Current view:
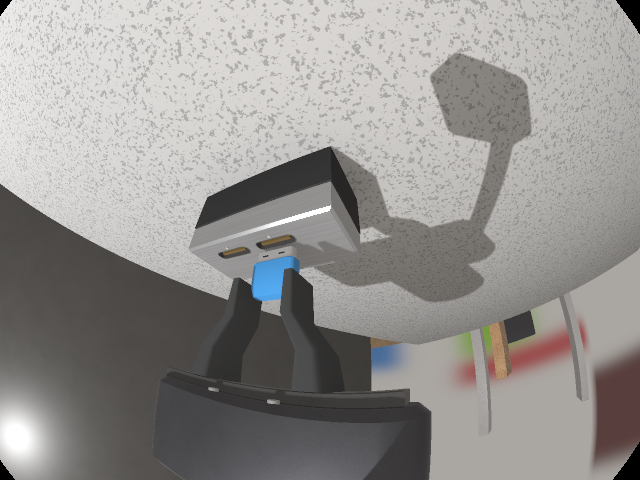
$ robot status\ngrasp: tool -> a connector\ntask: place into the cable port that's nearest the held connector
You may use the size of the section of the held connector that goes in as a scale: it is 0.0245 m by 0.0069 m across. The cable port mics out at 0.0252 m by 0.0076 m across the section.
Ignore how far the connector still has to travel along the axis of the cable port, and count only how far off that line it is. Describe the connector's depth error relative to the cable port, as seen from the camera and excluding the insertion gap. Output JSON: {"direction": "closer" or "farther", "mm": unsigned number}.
{"direction": "farther", "mm": 4}
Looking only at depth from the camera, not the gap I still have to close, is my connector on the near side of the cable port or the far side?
It's on the far side.
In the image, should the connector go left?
Yes
